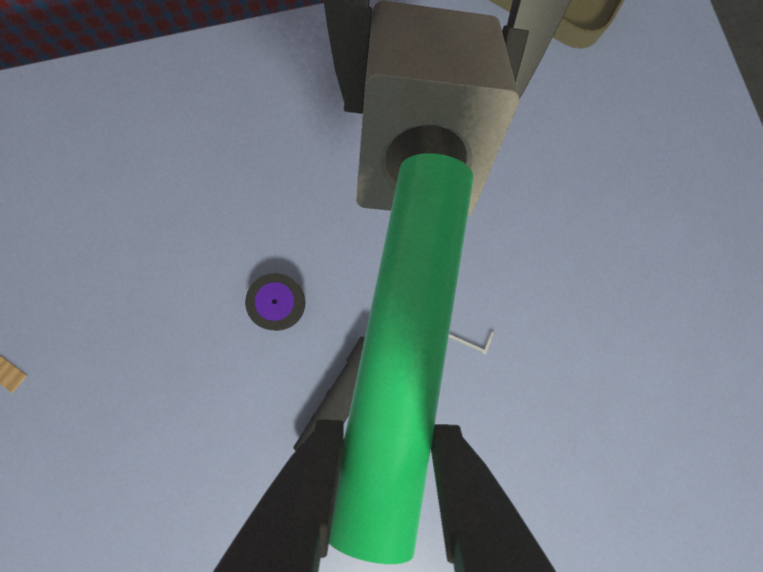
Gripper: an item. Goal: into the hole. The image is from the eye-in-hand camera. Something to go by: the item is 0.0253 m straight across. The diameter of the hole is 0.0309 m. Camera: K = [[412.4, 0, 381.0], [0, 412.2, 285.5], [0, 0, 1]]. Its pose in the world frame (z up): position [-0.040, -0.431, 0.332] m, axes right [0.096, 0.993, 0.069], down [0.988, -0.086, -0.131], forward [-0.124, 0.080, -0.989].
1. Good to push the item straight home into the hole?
Not yet. Tilt the item's back end 12° right and 19° towards the camera, pivoting on its tip. Shift the item 0.35 cm left and 0.76 cm away from the camera. Then push it straight in.

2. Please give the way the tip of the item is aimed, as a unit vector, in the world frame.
[-0.95, 0.29, -0.09]

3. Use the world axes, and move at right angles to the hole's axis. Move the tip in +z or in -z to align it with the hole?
-z

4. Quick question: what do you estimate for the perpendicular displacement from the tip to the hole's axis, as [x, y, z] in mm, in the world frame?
[3.3, -2.3, -7.4]

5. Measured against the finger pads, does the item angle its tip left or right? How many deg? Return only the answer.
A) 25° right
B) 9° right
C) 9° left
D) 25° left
B

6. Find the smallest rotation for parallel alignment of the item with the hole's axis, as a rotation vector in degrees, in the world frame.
[-7, -20, 7]

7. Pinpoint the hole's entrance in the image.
(425, 164)

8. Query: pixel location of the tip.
(436, 174)

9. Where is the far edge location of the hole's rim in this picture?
(427, 194)

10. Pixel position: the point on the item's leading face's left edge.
(400, 170)

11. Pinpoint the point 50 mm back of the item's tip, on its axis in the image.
(410, 316)

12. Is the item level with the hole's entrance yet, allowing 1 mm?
no

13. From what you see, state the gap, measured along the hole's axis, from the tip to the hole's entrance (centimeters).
1.49 cm

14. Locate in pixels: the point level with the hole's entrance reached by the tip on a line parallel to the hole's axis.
(434, 146)
